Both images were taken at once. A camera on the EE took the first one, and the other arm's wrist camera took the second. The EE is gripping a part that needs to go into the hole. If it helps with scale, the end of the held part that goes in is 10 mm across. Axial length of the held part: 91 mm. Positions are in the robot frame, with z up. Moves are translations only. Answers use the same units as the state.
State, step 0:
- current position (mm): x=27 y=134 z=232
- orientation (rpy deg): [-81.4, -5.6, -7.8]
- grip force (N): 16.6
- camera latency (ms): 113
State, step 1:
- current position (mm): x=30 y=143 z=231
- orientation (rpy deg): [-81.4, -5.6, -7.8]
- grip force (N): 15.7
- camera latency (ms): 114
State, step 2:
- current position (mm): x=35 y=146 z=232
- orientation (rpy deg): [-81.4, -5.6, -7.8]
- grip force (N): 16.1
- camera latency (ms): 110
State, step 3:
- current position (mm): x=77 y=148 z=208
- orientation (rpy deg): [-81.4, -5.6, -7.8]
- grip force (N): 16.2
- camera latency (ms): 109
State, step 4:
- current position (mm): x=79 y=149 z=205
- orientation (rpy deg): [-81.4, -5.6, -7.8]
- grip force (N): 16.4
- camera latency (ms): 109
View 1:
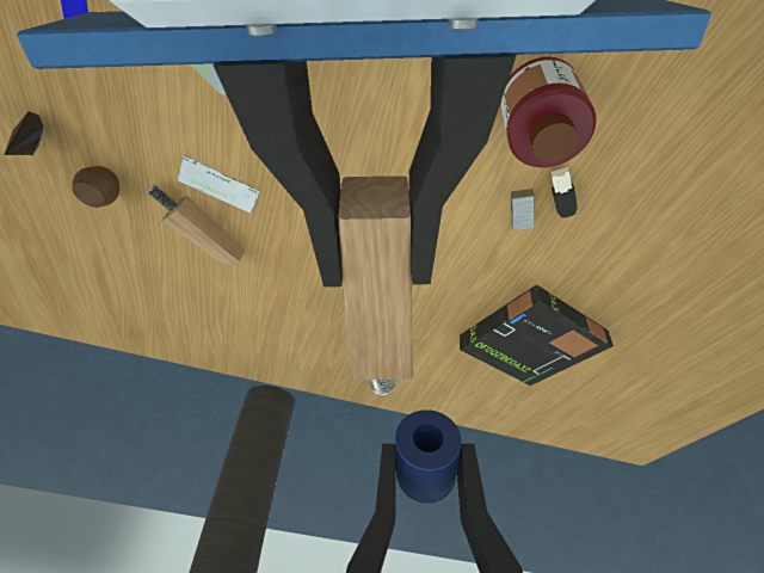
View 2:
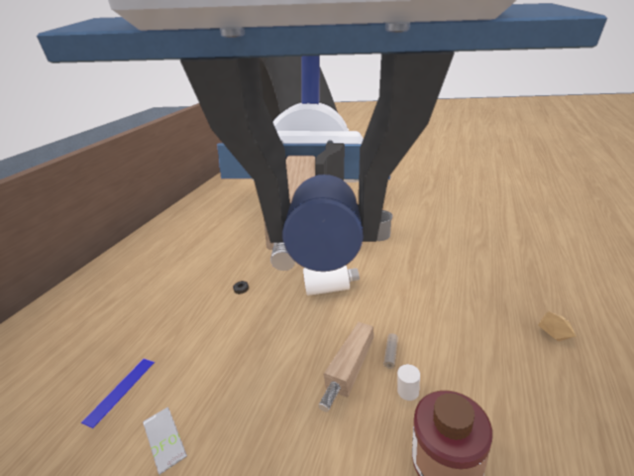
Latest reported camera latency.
109 ms

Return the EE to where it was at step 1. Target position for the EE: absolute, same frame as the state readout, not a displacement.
x=30 y=143 z=231
